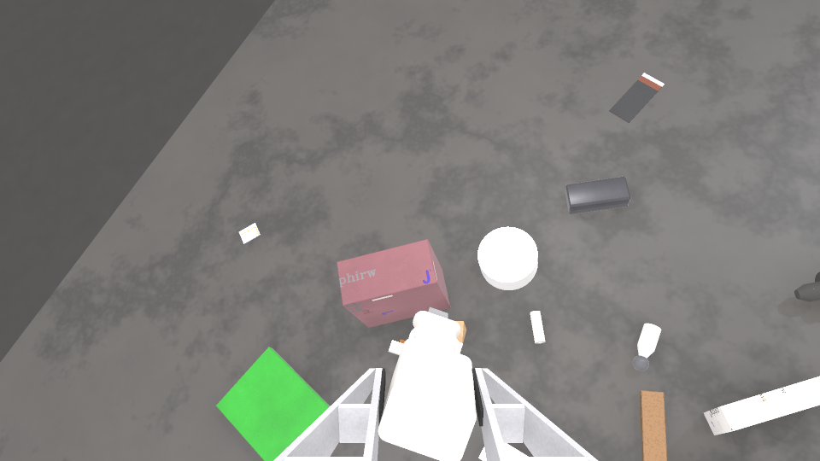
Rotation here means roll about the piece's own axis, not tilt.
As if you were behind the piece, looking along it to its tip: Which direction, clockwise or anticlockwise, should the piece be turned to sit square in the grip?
Anticlockwise
